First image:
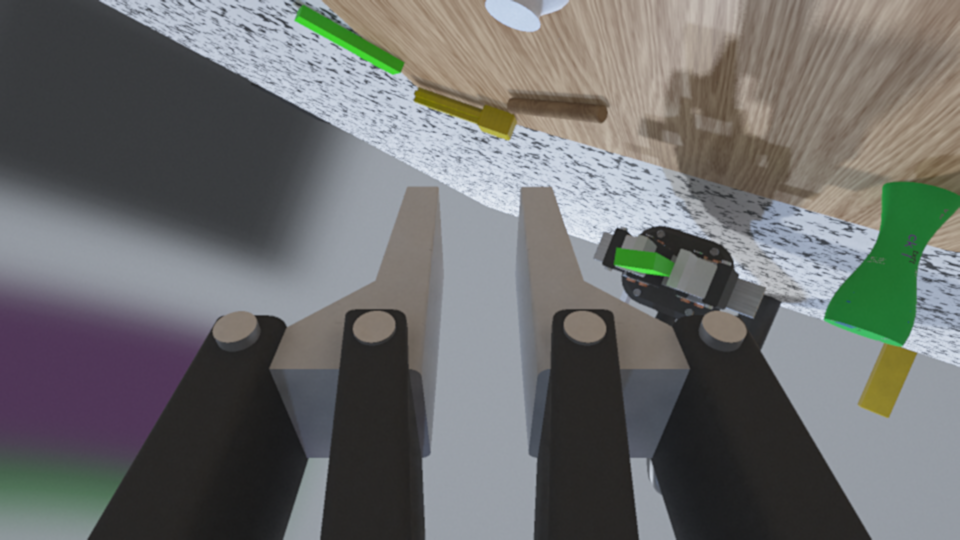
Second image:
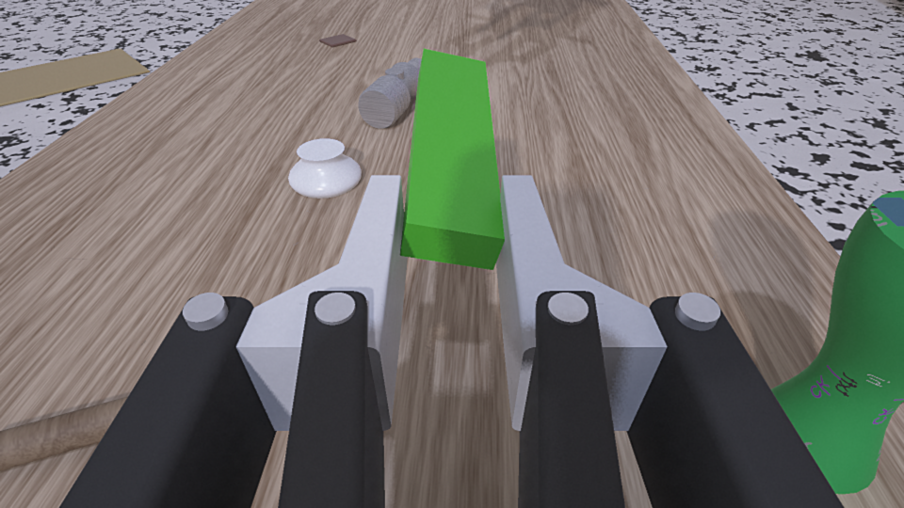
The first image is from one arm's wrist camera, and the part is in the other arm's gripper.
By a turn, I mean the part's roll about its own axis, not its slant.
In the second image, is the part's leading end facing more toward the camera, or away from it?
away

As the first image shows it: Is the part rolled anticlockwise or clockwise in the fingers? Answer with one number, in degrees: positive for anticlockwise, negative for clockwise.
+12
